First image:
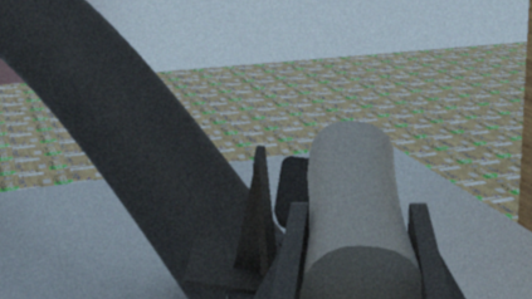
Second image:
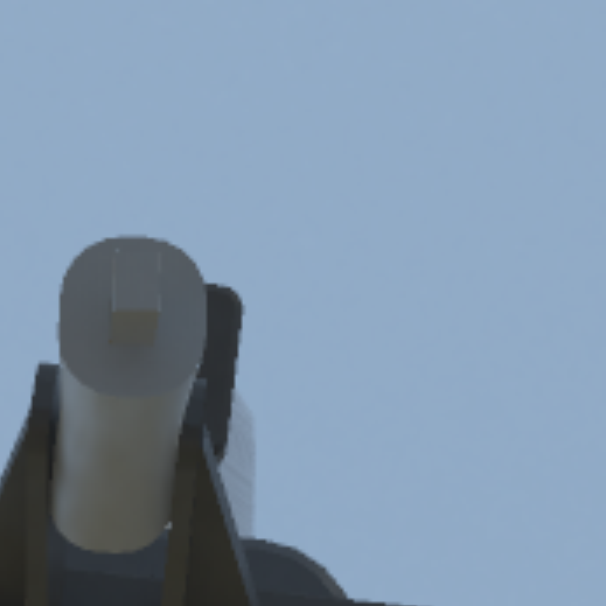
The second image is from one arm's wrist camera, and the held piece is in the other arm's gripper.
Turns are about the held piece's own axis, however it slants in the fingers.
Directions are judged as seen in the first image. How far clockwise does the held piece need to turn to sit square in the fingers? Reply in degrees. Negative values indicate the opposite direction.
-5.3
